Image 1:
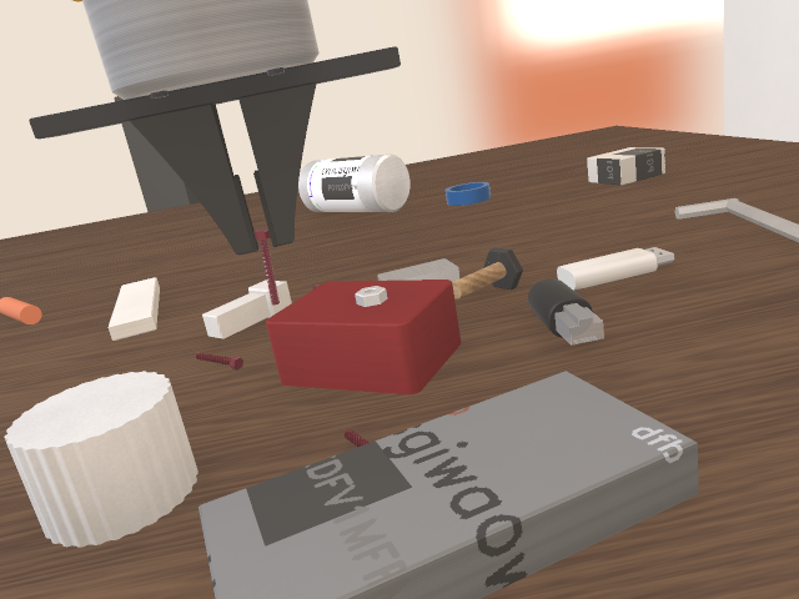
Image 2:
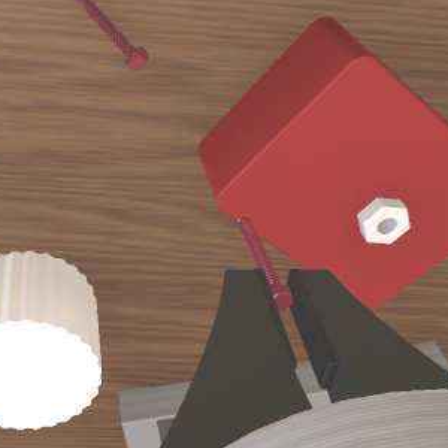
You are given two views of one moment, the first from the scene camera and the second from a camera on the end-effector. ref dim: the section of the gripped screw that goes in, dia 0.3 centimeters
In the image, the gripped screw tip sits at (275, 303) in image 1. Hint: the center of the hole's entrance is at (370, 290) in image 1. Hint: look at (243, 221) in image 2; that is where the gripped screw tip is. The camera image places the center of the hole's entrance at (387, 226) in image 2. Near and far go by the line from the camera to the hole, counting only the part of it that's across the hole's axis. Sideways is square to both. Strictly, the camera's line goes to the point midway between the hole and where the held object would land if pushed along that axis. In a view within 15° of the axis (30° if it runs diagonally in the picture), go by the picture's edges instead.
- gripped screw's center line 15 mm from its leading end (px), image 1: (267, 262)
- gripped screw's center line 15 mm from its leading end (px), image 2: (263, 265)
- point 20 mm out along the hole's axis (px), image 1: (359, 235)
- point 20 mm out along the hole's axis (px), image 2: (426, 283)

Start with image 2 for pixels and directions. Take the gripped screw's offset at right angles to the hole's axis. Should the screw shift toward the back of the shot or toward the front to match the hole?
Toward the back

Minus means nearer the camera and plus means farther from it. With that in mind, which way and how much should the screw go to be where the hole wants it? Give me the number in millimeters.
+20.9 mm

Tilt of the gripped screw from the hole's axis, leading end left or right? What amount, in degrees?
1 degree left

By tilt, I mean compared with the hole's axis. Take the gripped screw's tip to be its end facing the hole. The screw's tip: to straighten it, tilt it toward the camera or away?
Away, by 3°.

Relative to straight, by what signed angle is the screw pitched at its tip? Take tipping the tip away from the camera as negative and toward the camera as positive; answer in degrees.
+3°
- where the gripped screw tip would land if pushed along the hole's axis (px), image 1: (276, 308)
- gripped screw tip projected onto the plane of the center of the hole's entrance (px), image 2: (242, 217)
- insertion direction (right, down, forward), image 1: [0.17, 0.93, 0.32]
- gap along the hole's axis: 1.7 mm
